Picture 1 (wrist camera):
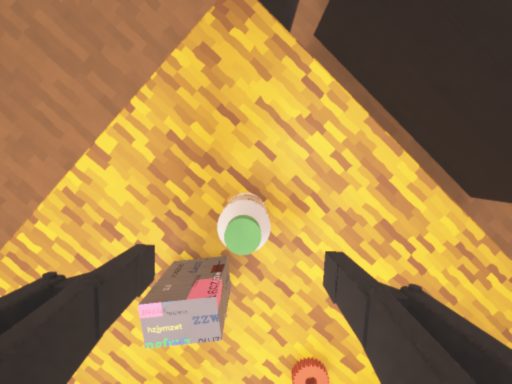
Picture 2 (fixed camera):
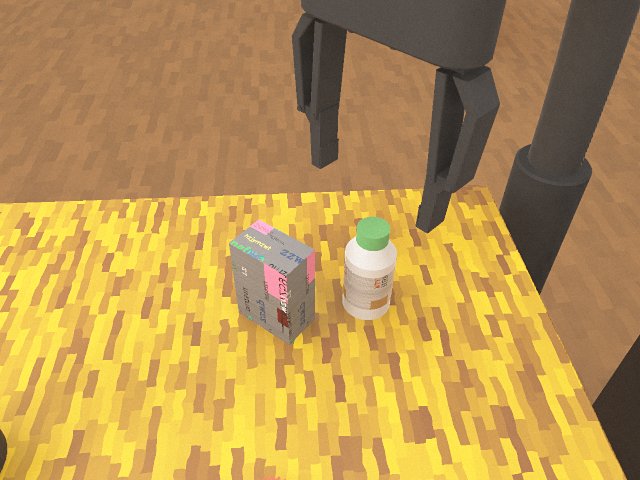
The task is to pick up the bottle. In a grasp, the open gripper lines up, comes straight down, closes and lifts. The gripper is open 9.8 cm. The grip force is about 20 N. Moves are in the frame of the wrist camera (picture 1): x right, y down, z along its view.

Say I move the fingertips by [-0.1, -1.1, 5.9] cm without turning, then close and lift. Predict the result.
It's held firmly, and lifts cleanly.

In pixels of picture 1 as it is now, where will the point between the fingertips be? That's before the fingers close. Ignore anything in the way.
[243, 231]

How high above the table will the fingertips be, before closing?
7.7 cm

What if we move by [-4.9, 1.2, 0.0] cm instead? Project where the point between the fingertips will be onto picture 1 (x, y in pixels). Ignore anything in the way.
[154, 285]

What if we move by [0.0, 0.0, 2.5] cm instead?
[242, 254]

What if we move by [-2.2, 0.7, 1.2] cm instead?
[205, 269]

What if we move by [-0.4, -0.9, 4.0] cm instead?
[237, 236]

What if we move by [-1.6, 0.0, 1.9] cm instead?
[216, 256]

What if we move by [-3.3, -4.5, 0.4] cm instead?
[185, 187]

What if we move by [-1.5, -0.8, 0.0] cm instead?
[213, 251]
